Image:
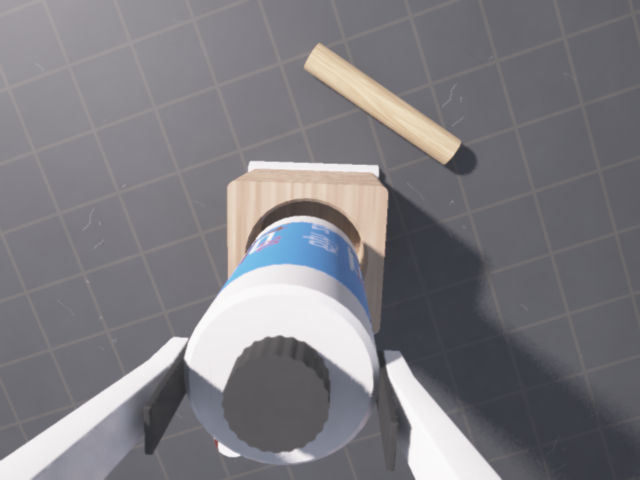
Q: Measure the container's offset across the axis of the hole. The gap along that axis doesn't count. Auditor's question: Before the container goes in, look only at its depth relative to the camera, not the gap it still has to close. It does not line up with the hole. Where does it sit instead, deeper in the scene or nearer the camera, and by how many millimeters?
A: Deeper in the scene, 2 mm
